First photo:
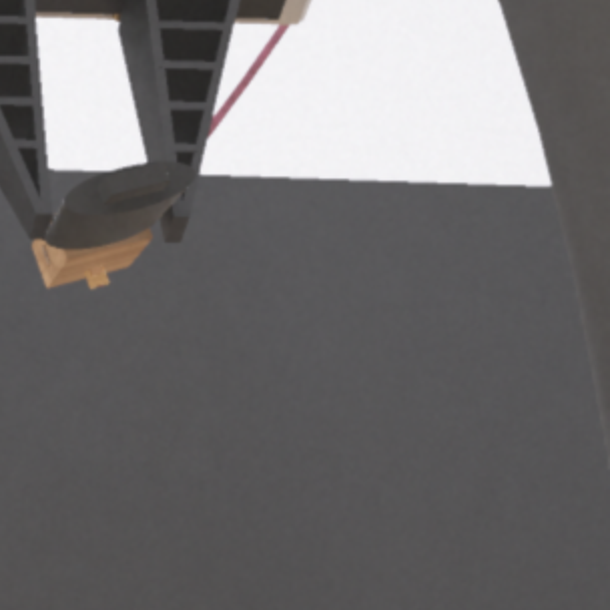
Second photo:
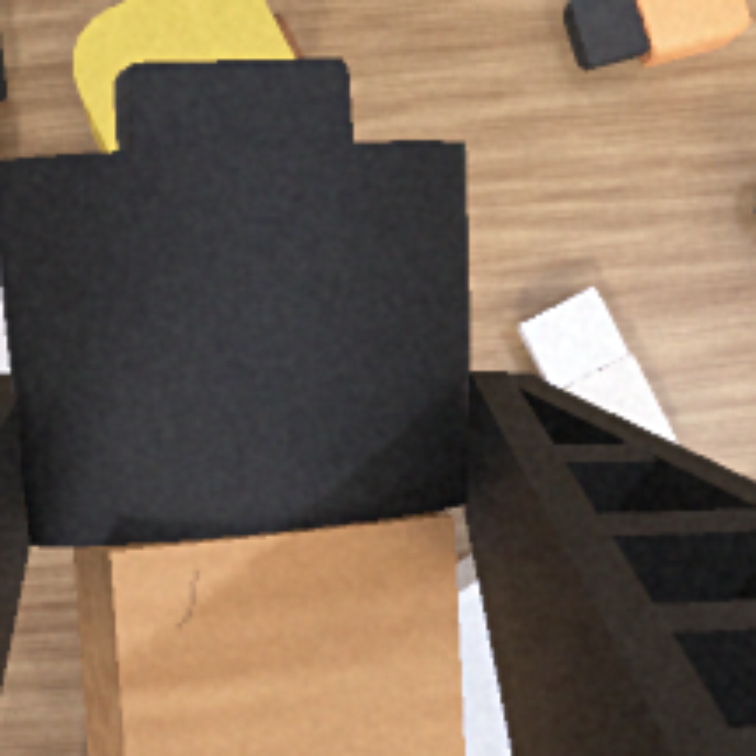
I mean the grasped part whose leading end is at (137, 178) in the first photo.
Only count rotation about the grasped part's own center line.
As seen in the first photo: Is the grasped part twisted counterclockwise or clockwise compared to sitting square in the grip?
counterclockwise

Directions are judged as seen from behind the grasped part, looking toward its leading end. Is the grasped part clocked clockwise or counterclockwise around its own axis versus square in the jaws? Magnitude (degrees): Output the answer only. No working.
clockwise, 17°

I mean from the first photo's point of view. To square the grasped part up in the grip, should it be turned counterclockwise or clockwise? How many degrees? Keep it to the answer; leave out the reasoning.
clockwise, 17°

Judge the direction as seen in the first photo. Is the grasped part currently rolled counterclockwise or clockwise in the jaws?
counterclockwise
